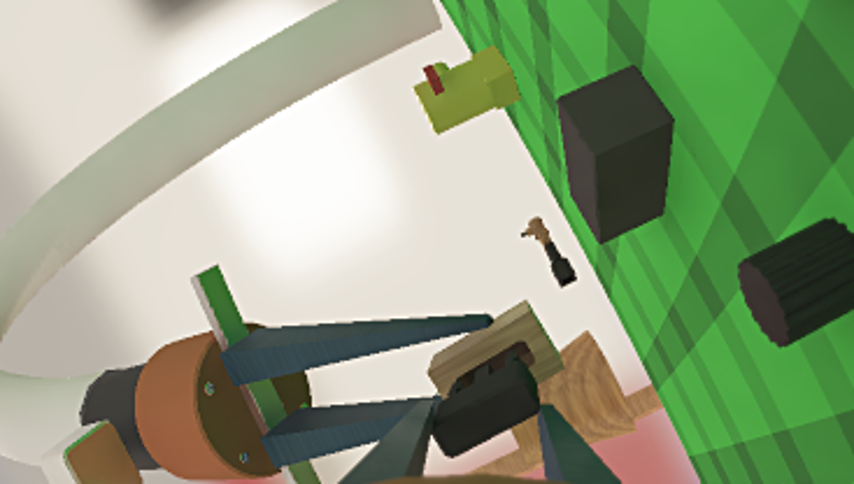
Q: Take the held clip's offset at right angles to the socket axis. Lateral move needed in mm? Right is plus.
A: 2.1 mm
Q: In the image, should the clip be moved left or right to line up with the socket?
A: Right
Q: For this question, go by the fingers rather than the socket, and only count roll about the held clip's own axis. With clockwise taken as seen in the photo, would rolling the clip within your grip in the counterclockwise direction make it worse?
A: Yes
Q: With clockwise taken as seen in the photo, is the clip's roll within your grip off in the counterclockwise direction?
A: Yes
